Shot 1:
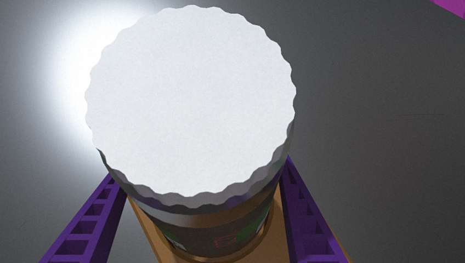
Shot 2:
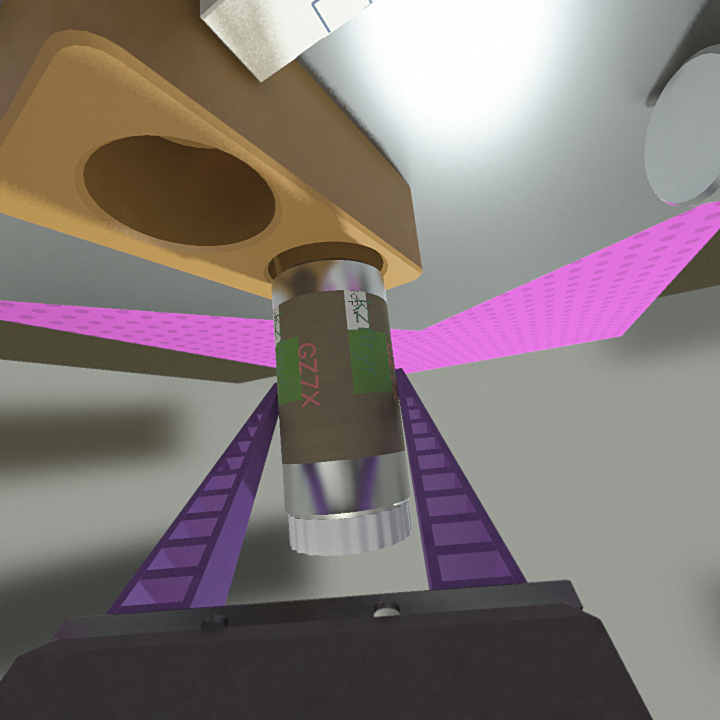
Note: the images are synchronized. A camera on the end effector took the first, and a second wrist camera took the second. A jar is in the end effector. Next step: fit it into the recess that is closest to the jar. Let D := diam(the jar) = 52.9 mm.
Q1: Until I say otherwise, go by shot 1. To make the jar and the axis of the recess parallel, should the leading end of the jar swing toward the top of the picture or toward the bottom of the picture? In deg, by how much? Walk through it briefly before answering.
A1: Leading end at (211, 200)
50 mm back along its center line: (205, 169)
If it were straight, that would be at (205, 169)
The difference has a component of 0.1 px toward the top of the picture
At about 2.63 px/mm, that's 0.1 / 2.63 = 0.0 mm
Its back end leans asin(0.0 / 50) = 0° that way
Final answer: 0°

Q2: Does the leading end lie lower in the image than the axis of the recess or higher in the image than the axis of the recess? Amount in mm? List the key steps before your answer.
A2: Leading end at (211, 200), recess at (212, 202)
Gap along the axis ≈ 4.5 mm
Pushed straight in, it lands at (212, 202)
Its miss has a component of 0.3 px toward the top of the picture
Scale that way ≈ 2.07 px/mm
Offset = 0.3 / 2.07 = 0.1 mm
Final answer: Higher, 0.1 mm
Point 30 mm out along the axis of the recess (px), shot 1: (209, 186)
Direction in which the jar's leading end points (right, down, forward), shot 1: [0.00, 0.37, 0.93]
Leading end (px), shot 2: (328, 282)
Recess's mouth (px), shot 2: (326, 273)
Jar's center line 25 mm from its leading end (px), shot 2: (332, 332)
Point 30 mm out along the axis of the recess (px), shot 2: (332, 333)
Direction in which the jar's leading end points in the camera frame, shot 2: [-0.10, -0.97, 0.20]
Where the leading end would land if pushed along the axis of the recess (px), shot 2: (327, 273)
